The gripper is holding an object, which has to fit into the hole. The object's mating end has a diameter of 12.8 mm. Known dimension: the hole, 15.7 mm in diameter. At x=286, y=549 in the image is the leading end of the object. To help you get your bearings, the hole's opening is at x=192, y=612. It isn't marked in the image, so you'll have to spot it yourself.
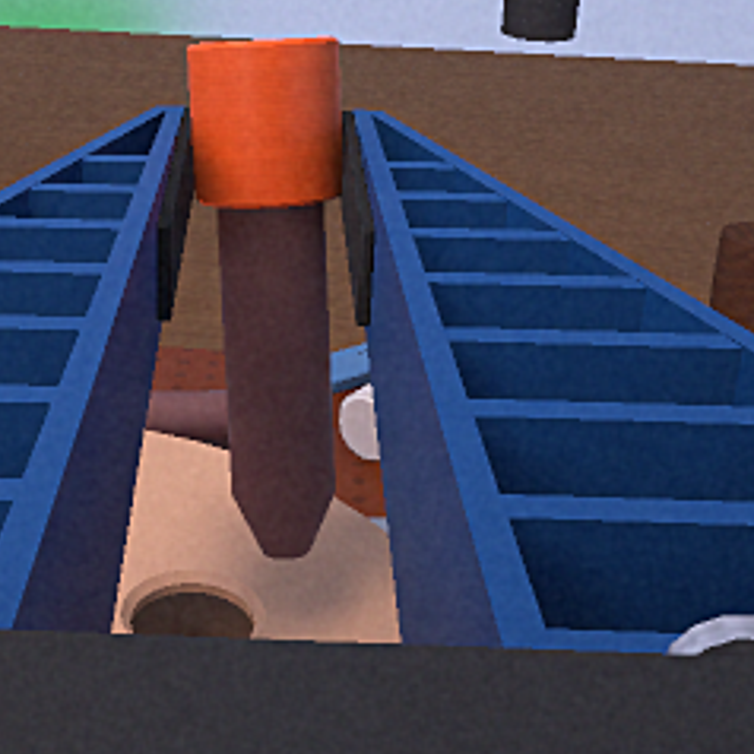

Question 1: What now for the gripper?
Swing the object's back end 5 deg right and 11 deg towards the camera, pivoting on its leading end. Shift the object 11 mm left. Then slide it straight in.
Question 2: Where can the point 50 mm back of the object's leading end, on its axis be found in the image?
x=267, y=147
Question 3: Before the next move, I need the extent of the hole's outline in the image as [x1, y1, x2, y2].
[130, 575, 254, 652]
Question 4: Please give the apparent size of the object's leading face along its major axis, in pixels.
49 px
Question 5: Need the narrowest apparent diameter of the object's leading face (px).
20 px
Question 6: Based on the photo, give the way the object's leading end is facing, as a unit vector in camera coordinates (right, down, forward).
[0.05, 0.99, 0.16]
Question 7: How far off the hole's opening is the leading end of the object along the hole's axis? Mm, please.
10 mm
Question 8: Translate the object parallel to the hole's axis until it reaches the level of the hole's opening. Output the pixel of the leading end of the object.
x=282, y=614
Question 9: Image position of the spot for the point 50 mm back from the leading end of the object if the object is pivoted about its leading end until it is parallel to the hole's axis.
x=309, y=162
